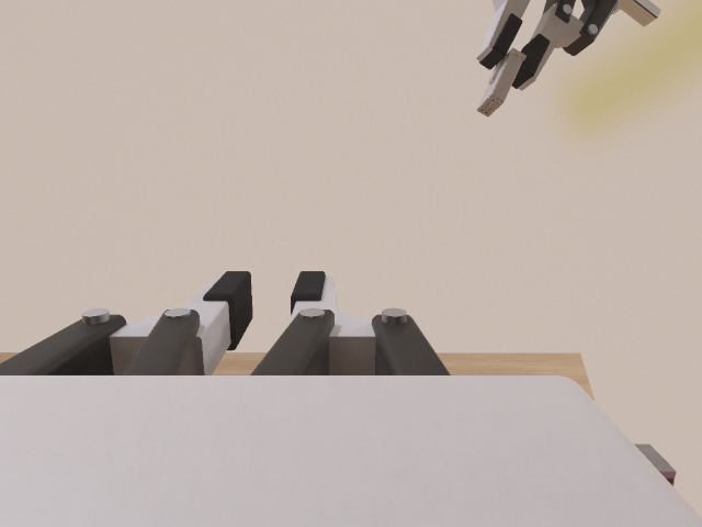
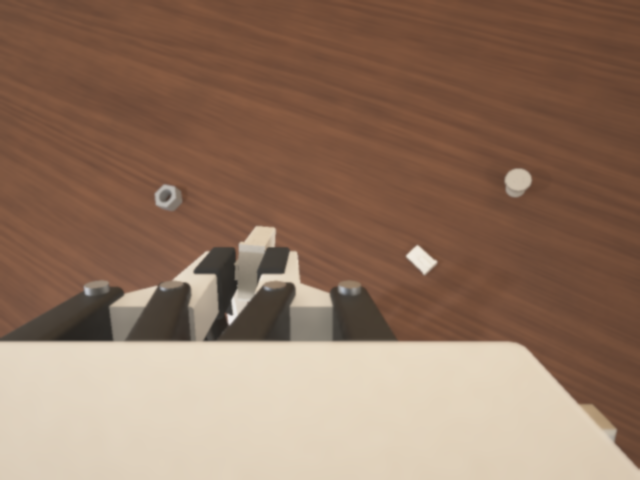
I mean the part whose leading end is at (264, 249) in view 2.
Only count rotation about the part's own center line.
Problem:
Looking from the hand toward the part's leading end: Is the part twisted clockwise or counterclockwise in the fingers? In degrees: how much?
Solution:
clockwise, 5°

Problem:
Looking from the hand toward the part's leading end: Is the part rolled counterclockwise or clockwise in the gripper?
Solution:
clockwise

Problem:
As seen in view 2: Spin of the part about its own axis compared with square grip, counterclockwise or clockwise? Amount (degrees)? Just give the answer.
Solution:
clockwise, 5°

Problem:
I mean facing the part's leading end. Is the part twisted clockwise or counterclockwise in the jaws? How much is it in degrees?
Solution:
counterclockwise, 5°
